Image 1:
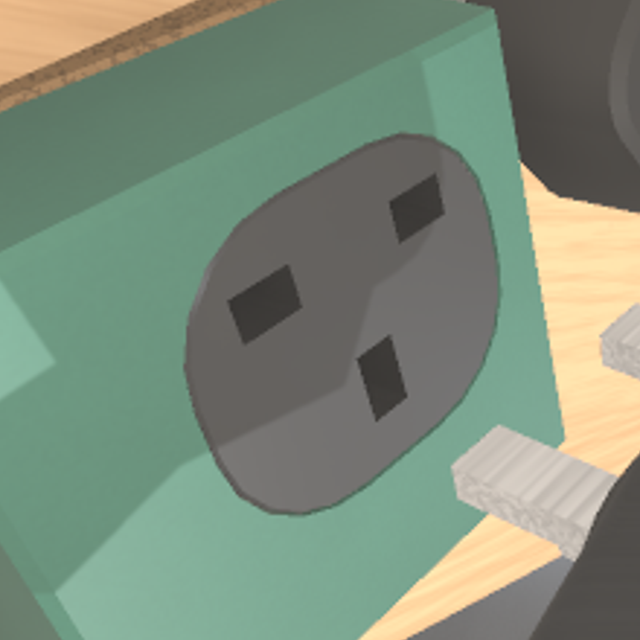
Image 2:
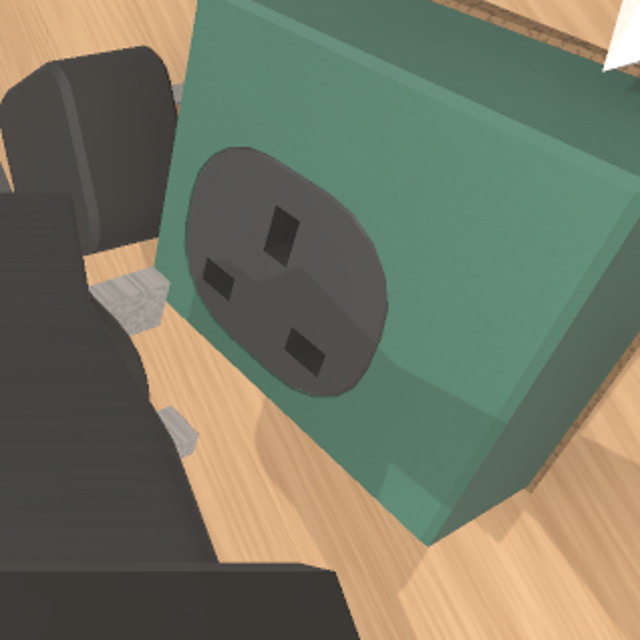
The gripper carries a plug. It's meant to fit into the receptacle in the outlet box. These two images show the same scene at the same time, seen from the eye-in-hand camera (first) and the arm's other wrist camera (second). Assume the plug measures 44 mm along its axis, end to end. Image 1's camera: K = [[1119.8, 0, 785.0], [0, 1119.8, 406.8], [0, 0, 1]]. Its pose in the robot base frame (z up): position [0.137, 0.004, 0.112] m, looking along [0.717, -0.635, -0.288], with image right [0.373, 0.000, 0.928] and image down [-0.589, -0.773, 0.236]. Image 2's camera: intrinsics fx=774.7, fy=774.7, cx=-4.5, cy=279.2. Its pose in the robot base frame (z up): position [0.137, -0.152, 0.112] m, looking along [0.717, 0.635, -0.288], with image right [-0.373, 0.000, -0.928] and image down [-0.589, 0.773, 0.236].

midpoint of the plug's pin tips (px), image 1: (558, 463)
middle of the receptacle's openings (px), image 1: (367, 325)
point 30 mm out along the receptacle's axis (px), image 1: (586, 404)
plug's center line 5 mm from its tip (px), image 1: (599, 481)
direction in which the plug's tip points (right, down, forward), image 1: [-0.88, -0.34, 0.33]
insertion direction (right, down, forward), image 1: [-0.88, -0.30, 0.36]
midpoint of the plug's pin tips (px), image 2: (150, 334)
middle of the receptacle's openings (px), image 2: (270, 272)
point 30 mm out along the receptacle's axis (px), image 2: (126, 328)
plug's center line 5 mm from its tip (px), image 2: (122, 344)
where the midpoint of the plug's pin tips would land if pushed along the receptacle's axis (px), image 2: (300, 274)
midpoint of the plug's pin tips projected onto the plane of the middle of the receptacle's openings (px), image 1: (338, 378)
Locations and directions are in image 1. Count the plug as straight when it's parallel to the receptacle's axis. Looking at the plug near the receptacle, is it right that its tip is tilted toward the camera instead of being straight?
Yes
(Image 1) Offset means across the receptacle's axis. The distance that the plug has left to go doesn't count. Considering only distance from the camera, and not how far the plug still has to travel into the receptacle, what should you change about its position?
Move it farther from the camera
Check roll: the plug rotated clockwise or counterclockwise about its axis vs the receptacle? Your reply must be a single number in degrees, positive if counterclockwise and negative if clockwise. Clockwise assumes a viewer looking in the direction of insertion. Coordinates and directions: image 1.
0.0
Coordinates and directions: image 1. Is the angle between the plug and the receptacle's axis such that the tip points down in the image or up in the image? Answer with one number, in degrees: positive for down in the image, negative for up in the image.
-2.2
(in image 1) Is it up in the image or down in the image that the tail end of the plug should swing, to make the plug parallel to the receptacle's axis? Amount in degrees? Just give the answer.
2.2 deg up
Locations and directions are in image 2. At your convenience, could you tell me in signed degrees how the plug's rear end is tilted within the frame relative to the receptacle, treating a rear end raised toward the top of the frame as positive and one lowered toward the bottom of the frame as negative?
+1.7°
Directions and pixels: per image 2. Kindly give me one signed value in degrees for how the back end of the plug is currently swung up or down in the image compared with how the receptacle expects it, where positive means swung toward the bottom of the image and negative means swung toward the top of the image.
-1.7°
